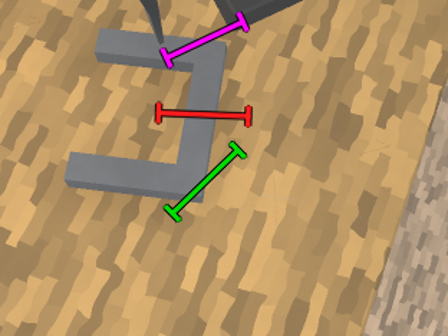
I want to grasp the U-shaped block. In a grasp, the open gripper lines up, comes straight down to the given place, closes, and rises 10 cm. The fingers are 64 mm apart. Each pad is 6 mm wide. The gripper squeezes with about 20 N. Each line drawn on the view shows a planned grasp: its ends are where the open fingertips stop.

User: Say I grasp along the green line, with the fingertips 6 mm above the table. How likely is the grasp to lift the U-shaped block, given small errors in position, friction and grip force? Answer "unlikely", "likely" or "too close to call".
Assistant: unlikely
